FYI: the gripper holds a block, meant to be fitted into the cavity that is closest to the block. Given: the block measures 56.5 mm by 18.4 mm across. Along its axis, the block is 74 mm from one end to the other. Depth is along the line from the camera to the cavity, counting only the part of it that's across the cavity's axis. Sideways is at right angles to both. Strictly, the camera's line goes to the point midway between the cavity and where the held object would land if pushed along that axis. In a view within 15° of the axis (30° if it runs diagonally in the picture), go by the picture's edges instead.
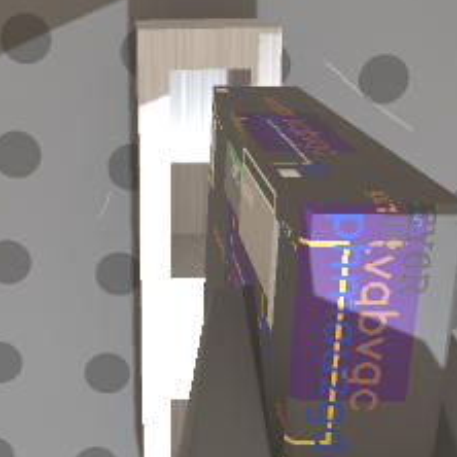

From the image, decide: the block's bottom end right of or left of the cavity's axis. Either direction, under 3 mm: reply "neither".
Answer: right
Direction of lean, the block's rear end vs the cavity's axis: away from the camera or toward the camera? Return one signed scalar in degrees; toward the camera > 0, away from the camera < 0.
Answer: -1
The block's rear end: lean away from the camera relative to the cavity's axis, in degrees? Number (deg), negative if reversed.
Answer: 1
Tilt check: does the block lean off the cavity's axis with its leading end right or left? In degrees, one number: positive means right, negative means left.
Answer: 0
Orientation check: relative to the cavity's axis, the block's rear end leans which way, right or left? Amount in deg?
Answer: 0°
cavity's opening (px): [209, 177]
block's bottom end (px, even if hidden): [247, 207]
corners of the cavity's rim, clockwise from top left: [169, 70], [250, 68], [246, 276], [170, 278]
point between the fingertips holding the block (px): [306, 300]
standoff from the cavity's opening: 31 mm
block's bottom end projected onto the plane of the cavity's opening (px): [227, 168]
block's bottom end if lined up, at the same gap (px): [225, 218]
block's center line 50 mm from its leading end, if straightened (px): [305, 322]
